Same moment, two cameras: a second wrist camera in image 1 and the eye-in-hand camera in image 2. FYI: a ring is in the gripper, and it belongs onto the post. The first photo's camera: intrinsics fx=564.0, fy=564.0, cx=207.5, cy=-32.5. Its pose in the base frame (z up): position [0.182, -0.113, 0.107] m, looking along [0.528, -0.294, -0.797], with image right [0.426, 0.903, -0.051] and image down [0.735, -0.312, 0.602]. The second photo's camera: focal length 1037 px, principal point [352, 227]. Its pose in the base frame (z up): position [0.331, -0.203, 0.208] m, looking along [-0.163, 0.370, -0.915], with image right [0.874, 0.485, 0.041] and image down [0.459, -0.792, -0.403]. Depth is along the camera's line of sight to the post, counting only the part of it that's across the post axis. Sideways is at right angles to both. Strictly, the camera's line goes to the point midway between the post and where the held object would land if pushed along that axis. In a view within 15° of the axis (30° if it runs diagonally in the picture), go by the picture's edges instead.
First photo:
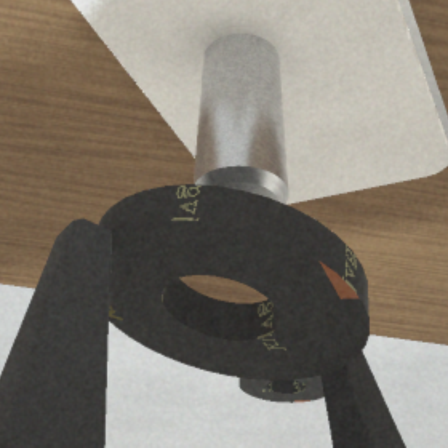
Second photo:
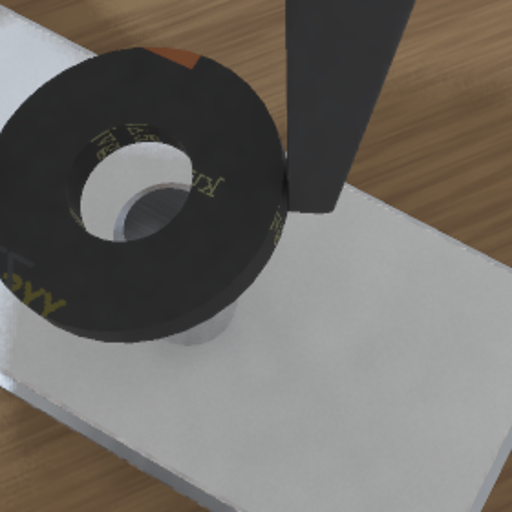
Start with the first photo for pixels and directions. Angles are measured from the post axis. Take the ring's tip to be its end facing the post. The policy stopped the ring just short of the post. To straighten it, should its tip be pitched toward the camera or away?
Its tip should be pitched toward the camera.
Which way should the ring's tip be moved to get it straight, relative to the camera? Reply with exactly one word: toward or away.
toward
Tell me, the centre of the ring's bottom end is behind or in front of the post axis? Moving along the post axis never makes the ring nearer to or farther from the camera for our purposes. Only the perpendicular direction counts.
in front
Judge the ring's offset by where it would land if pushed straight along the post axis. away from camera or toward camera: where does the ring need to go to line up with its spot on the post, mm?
away from camera, 0.7 mm
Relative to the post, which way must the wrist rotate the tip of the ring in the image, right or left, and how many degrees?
Left, 8 degrees
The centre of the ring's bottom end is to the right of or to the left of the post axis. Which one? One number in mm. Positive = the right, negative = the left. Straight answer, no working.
-2.4
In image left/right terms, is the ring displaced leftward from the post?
Yes
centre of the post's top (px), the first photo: [240, 203]
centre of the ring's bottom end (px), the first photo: [226, 272]
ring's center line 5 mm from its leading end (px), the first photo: [221, 301]
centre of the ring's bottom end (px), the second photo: [141, 197]
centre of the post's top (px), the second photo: [167, 226]
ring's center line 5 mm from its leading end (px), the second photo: [131, 184]
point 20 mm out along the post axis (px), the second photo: [151, 173]
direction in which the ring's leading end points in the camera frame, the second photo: [0.11, 0.38, 0.92]
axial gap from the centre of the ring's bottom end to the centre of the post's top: 13.1 mm
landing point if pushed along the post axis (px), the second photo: [152, 231]
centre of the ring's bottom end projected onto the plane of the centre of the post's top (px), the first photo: [227, 201]
